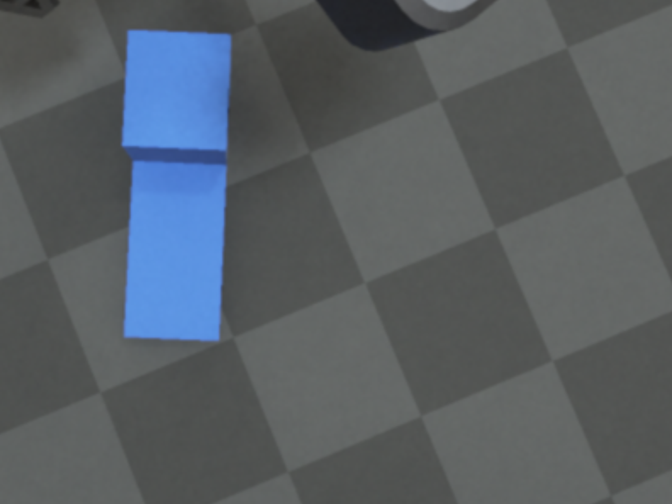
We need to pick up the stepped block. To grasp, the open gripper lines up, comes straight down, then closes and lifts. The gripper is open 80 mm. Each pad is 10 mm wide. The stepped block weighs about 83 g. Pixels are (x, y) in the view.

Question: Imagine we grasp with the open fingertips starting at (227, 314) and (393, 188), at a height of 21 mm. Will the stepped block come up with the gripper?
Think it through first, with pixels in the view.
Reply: Way in: clear.
Between the pads: nothing. They close 14 mm short of it.
Answer: No
